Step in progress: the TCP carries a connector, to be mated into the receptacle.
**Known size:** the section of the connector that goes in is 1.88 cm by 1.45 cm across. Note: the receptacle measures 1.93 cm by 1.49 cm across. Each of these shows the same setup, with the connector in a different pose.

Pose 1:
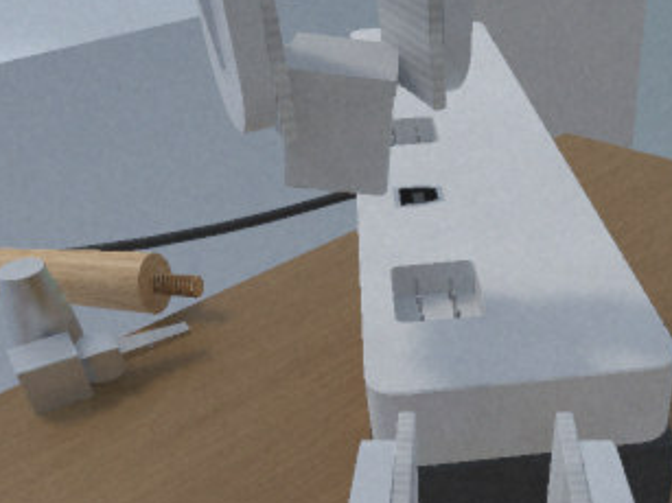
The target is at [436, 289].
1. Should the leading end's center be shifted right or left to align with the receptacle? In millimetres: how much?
right, 13.3 mm

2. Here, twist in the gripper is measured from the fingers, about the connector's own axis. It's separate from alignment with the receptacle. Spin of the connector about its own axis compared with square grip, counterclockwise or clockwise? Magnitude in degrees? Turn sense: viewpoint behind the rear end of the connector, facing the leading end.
clockwise, 23 deg

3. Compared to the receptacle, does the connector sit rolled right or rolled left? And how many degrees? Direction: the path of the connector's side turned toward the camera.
left, 4 deg

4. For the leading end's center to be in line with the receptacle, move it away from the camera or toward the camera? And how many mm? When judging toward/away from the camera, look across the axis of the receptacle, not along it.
away, 0.8 mm

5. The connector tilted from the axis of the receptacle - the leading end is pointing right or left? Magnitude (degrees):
left, 9 deg
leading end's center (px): [340, 168]
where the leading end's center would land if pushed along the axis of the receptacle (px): [358, 299]
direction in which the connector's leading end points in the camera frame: [-0.12, 0.78, 0.61]

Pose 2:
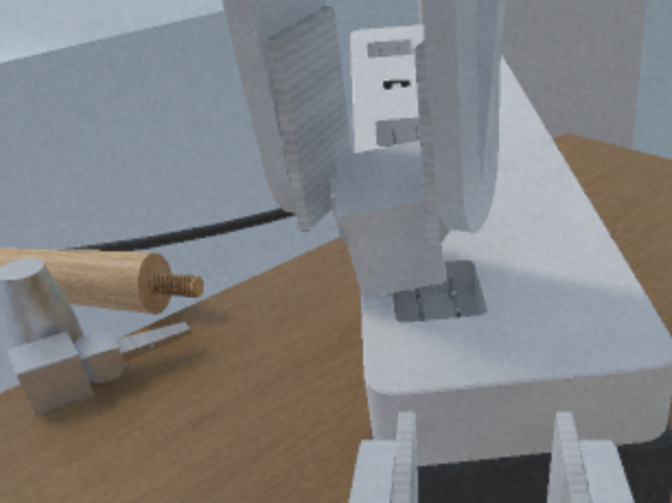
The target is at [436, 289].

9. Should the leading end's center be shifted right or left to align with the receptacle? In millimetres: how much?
right, 5.6 mm

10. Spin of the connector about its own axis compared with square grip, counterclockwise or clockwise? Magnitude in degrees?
counterclockwise, 24 deg

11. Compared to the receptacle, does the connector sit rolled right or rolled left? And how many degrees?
left, 1 deg

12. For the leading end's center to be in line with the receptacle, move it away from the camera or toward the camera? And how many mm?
toward, 6.2 mm

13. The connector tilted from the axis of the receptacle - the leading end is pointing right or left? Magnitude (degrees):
right, 6 deg
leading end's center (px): [401, 260]
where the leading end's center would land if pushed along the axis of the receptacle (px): [402, 274]
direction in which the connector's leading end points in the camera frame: [0.15, 0.70, 0.70]

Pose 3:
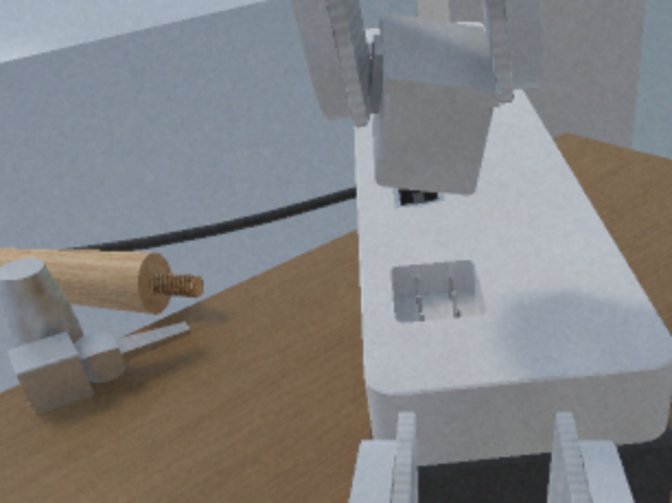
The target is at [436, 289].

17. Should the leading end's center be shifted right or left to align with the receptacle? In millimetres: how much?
right, 1.0 mm

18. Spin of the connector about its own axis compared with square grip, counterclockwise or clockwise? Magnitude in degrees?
counterclockwise, 2 deg

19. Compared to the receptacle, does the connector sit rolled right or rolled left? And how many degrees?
0 deg

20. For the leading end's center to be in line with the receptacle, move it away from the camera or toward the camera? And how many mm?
away, 1.5 mm

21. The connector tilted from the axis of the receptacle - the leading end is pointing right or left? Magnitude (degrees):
left, 12 deg
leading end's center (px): [421, 157]
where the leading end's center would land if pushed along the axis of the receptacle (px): [431, 294]
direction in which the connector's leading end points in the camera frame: [-0.17, 0.66, 0.73]

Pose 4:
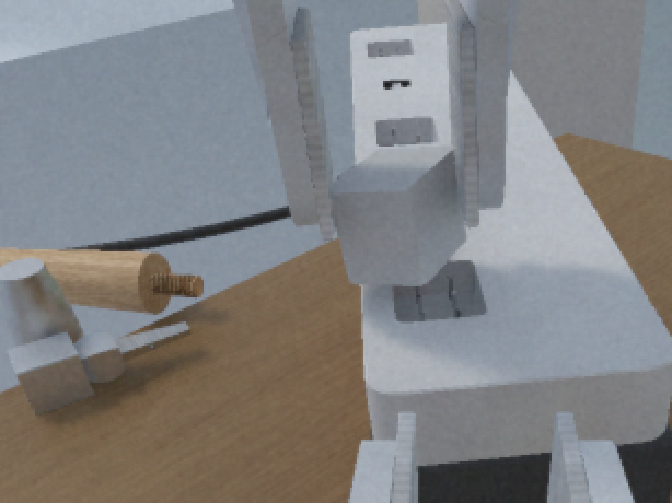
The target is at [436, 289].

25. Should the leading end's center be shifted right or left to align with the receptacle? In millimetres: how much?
right, 4.1 mm

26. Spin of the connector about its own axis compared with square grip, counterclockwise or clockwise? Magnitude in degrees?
clockwise, 29 deg

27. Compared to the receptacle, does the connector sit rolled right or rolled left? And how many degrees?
left, 29 deg

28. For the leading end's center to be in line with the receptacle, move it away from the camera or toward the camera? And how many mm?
toward, 3.8 mm

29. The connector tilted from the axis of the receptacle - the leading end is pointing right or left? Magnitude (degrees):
right, 7 deg
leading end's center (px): [410, 260]
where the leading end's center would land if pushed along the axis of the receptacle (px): [412, 280]
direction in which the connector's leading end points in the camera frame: [0.17, 0.81, 0.57]

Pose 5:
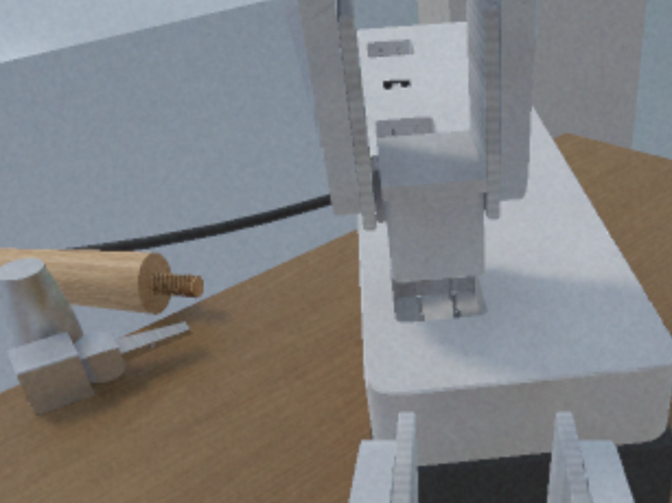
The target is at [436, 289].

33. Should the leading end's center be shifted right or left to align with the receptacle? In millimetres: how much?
0.0 mm

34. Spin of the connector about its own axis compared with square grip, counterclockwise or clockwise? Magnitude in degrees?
0 deg

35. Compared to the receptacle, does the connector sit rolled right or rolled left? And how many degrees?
0 deg

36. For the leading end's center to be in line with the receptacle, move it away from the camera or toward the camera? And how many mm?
0.0 mm

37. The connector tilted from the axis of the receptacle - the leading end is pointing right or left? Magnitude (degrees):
0 deg
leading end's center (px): [434, 252]
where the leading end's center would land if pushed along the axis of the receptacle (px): [436, 289]
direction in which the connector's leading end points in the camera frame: [0.05, 0.77, 0.63]

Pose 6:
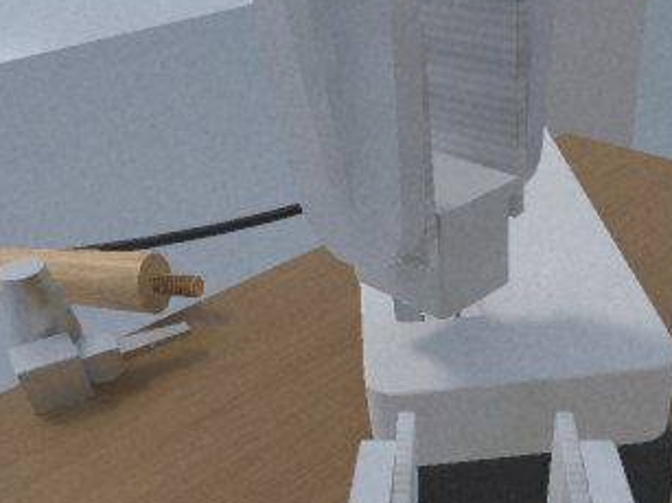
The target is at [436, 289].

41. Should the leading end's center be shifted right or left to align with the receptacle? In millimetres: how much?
right, 0.6 mm

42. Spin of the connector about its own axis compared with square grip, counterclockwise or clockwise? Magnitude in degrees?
clockwise, 4 deg

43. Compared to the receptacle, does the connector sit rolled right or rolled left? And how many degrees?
right, 40 deg

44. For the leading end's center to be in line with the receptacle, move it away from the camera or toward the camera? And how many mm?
away, 14.4 mm

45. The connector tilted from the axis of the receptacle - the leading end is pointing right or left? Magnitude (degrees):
0 deg
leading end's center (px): [432, 281]
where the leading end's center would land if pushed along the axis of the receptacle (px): [435, 335]
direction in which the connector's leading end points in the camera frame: [0.05, 0.77, 0.63]

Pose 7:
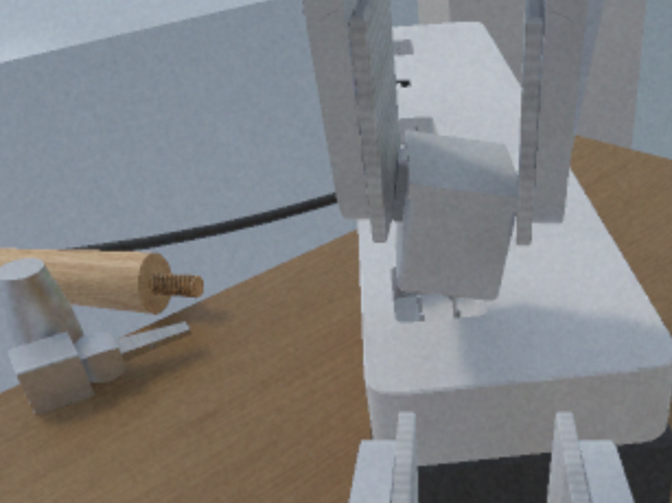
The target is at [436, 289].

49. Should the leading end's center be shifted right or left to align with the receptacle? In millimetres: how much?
left, 1.4 mm

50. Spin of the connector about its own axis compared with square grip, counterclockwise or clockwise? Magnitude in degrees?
counterclockwise, 9 deg

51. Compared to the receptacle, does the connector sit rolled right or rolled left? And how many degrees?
left, 2 deg

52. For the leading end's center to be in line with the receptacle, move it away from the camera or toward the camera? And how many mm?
away, 11.4 mm

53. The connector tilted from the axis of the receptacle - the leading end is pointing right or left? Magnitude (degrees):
left, 12 deg
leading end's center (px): [444, 266]
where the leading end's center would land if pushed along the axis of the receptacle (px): [447, 325]
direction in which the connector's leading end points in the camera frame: [-0.16, 0.78, 0.61]

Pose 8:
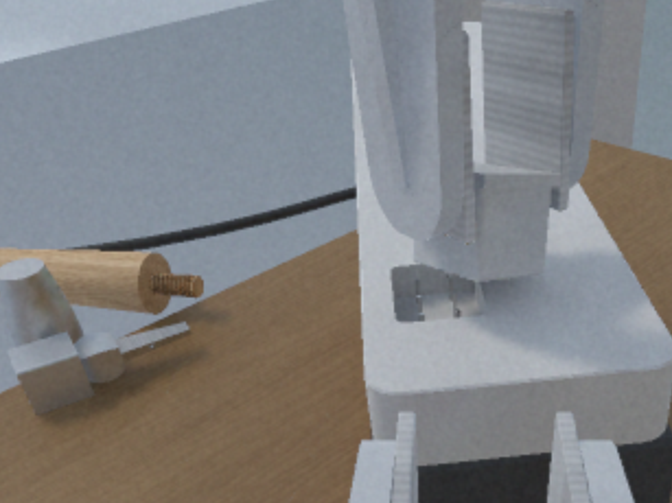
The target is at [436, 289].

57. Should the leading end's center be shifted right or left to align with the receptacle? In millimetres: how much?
left, 6.9 mm

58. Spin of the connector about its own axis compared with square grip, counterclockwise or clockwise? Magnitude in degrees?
clockwise, 1 deg

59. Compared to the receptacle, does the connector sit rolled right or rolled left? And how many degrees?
right, 30 deg

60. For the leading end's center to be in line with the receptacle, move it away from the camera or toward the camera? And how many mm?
toward, 0.4 mm

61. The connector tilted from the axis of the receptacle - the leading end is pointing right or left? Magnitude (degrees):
left, 5 deg
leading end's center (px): [477, 267]
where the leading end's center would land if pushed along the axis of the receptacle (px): [477, 286]
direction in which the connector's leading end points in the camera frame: [-0.04, 0.93, 0.37]
